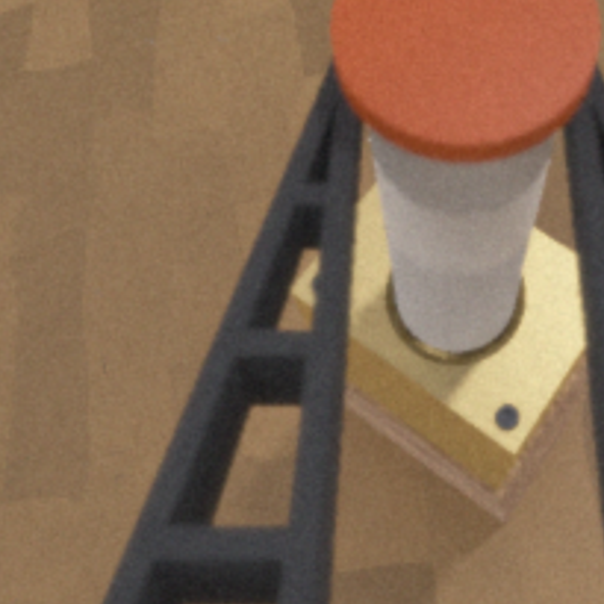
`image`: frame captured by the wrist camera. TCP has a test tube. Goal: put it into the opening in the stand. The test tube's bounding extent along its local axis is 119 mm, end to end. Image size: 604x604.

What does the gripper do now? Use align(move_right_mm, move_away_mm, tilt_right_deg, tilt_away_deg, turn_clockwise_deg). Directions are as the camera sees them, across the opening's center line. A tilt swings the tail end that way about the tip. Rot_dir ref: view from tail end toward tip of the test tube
align(0.0, 0.0, 0, 0, 0)

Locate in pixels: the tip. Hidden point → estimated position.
(455, 292)

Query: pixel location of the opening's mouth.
(455, 294)

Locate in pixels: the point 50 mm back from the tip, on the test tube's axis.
(458, 217)

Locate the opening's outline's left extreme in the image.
(393, 291)

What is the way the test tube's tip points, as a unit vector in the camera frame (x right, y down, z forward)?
[0.00, 0.46, 0.89]

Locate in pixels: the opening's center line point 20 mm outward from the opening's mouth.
(456, 267)

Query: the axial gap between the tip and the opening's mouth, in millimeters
1 mm

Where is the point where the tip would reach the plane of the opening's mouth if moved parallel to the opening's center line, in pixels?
(455, 294)

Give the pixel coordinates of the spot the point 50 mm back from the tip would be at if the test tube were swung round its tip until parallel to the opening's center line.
(458, 215)
